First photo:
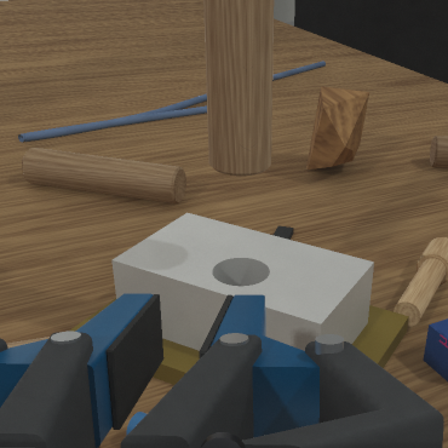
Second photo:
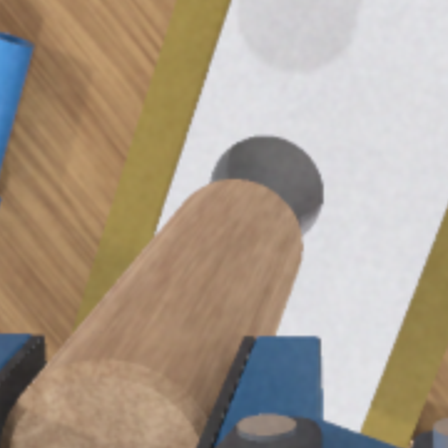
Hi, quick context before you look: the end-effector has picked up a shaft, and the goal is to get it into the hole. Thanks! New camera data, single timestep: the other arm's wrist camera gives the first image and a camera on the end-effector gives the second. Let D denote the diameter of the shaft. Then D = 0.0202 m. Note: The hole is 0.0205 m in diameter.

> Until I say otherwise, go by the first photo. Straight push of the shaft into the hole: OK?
Yes. It's lined up and straight, so push it straight in.
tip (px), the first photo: (240, 165)
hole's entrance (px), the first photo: (241, 271)
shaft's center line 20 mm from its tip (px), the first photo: (239, 104)
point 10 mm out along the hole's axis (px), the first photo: (240, 246)
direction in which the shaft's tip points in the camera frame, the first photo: [-0.05, 0.85, 0.52]
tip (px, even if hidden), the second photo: (237, 243)
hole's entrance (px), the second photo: (266, 192)
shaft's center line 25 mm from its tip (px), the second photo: (212, 286)
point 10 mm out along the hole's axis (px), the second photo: (259, 203)
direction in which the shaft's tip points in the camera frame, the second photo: [0.02, -0.29, 0.96]
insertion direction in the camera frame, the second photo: [0.02, -0.29, 0.96]
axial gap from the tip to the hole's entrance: 40 mm
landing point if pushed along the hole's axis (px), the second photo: (266, 192)
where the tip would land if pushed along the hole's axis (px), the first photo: (241, 271)
